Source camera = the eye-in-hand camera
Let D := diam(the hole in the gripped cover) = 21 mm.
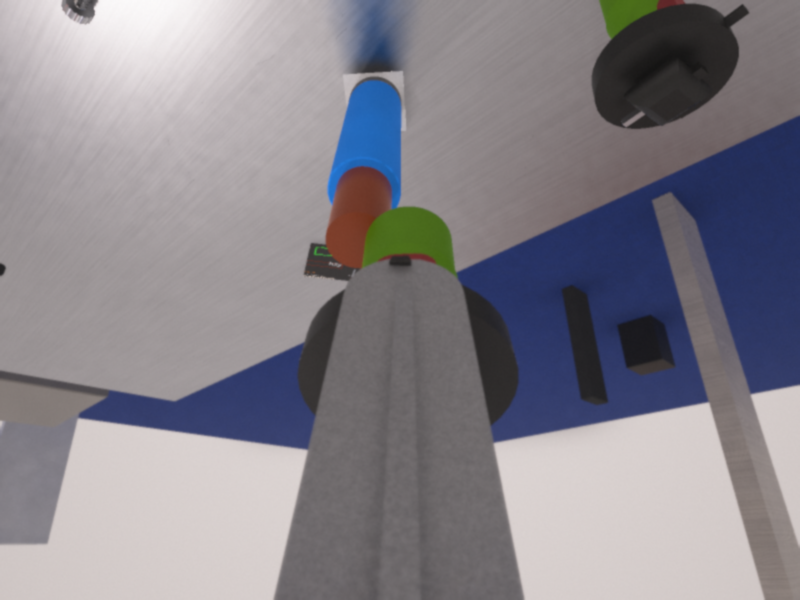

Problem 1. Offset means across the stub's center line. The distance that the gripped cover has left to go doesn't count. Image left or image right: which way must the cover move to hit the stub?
Image left
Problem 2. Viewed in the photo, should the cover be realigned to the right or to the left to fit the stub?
Left
